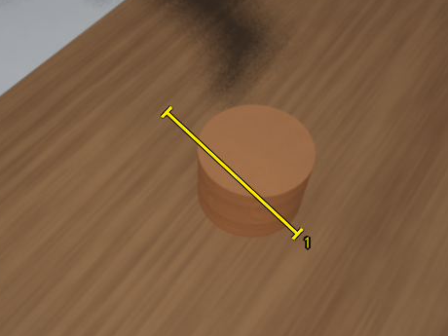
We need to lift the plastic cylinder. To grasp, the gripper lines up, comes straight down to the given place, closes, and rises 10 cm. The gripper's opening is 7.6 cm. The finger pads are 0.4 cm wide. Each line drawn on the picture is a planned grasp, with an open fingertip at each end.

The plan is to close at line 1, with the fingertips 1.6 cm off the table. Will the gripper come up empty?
No.
